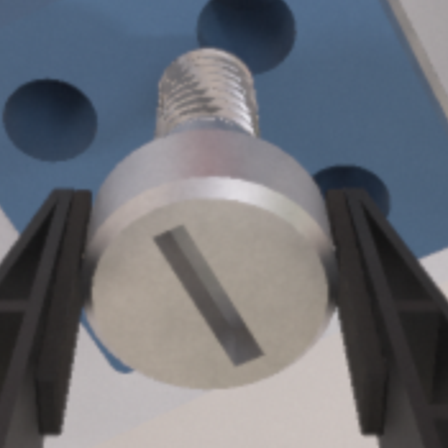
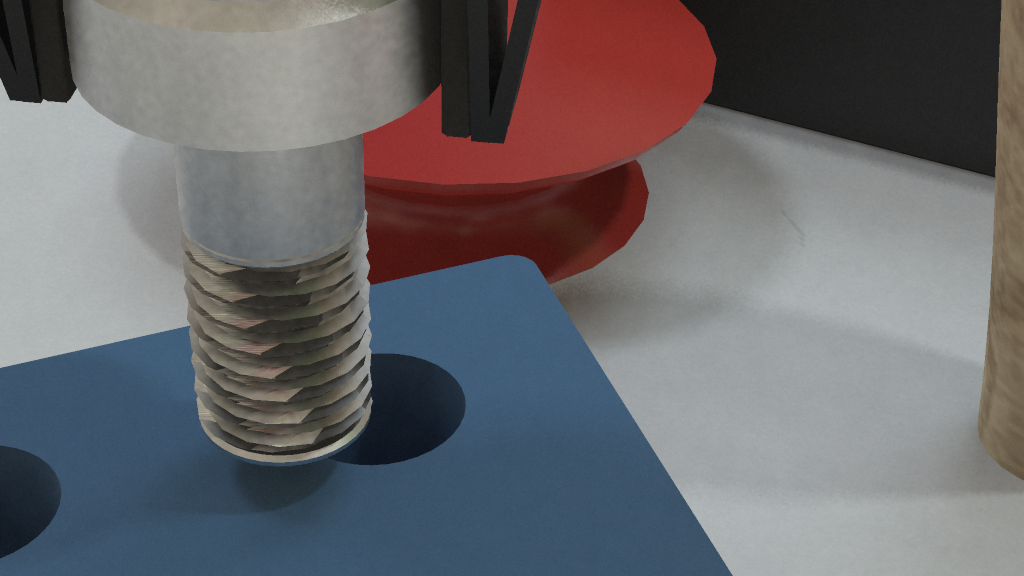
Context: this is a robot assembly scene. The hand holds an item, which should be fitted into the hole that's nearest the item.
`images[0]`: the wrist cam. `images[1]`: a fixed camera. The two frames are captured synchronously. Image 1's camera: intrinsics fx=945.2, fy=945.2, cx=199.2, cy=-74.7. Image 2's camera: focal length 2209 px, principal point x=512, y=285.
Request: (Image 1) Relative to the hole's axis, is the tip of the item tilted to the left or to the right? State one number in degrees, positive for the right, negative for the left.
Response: -2
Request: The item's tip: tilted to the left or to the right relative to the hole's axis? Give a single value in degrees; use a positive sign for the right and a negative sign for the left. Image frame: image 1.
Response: -2
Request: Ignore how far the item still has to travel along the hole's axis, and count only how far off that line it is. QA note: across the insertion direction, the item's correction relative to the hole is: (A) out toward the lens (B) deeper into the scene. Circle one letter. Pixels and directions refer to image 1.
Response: A
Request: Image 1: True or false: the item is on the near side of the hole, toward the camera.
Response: False
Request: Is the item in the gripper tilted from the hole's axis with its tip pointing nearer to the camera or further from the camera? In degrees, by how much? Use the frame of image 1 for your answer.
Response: 1° further
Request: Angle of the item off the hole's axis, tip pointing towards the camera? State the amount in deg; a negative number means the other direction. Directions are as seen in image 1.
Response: -1
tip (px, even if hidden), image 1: x=206, y=89
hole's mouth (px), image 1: x=246, y=31
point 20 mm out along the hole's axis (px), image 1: x=247, y=91
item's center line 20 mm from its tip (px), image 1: x=207, y=157
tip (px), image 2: x=285, y=414
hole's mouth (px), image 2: x=377, y=407
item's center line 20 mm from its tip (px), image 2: x=274, y=230
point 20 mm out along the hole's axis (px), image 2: x=362, y=231
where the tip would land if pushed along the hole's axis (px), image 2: x=290, y=458
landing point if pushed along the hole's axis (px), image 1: x=207, y=74
